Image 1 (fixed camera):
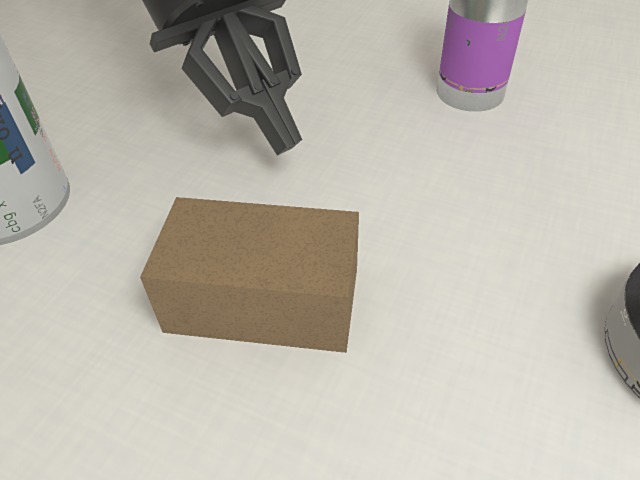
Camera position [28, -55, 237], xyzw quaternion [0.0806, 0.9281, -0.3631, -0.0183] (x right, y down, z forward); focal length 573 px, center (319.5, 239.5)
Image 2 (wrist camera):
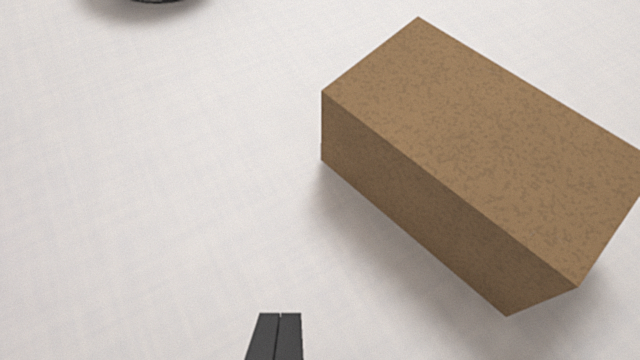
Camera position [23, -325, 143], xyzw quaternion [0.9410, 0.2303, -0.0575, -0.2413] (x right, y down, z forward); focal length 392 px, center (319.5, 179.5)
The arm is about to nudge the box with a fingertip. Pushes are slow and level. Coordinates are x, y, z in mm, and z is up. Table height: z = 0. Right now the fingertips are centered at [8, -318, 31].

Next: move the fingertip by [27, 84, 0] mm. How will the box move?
It slides along with almost no turn.

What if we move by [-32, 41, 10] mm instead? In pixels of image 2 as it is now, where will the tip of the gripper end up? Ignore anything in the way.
[256, 157]
